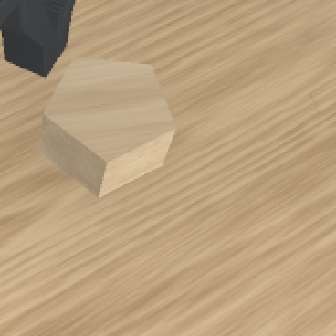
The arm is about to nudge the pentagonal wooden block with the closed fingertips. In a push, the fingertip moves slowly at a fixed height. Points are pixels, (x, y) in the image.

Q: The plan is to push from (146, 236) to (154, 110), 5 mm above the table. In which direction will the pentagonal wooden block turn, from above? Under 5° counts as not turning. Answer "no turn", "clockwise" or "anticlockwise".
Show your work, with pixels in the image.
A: In the image, it goes mostly up.
The center of mass is at (105, 123). Projected to the push's height, it's at (103, 133).
The push's line passes right of the center of mass.
Pushing up, right of the center of mass, turns it counterclockwise.
Answer: anticlockwise
